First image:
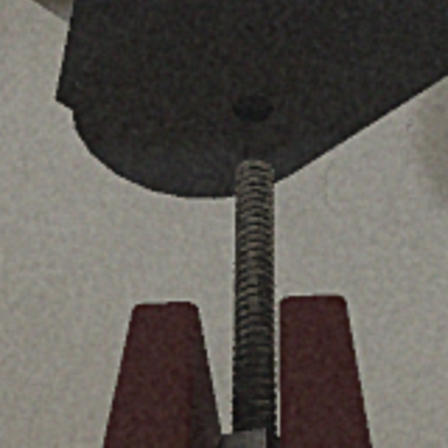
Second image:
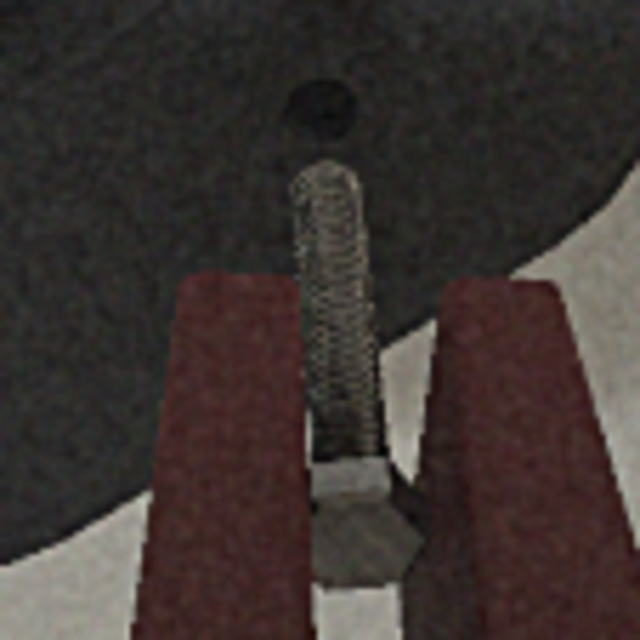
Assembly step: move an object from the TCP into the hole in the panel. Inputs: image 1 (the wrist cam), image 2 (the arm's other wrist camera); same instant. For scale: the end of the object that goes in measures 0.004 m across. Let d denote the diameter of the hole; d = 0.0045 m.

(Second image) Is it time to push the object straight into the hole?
Yes. It's lined up and straight, so slide it straight in.
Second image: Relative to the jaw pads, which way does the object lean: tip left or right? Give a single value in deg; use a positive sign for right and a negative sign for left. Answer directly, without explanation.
0
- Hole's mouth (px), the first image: [253, 108]
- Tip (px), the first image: [254, 170]
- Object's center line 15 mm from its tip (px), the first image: [254, 308]
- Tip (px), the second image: [325, 189]
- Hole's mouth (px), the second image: [321, 111]
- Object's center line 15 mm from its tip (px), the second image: [340, 351]
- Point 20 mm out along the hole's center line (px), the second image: [340, 314]
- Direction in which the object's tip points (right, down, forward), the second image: [0.00, -0.65, 0.76]
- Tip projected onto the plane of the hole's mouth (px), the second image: [318, 113]
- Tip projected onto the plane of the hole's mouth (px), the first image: [254, 108]
